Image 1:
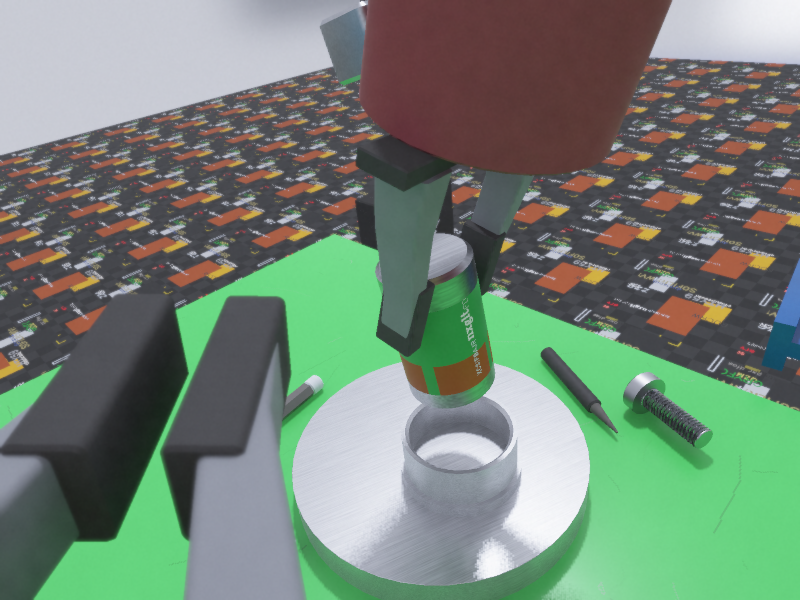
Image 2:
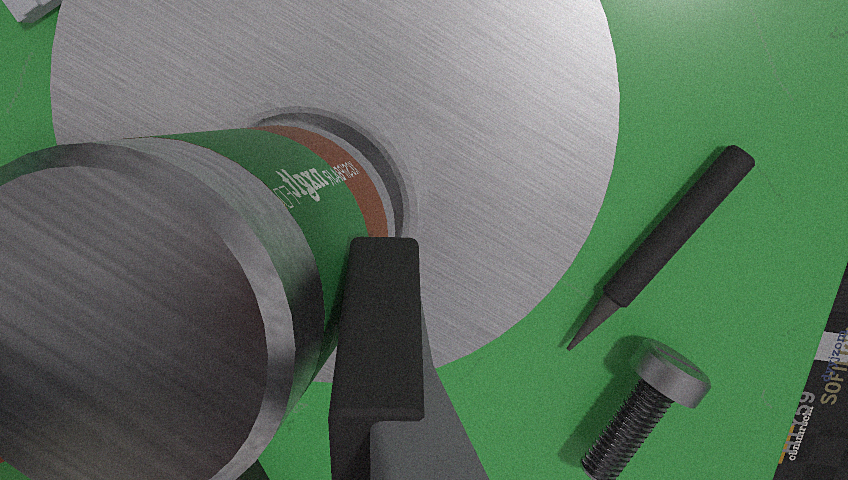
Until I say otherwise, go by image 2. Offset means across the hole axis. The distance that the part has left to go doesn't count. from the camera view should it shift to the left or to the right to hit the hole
to the left
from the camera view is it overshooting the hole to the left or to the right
to the right
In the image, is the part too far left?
No
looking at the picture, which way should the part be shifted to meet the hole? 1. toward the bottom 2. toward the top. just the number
1
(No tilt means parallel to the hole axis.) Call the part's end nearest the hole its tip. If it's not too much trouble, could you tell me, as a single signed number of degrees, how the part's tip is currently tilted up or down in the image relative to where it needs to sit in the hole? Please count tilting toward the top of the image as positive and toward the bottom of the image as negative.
-5°
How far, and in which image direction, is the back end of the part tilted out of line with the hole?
6° to the left
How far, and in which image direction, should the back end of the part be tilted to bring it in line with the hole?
6° to the right
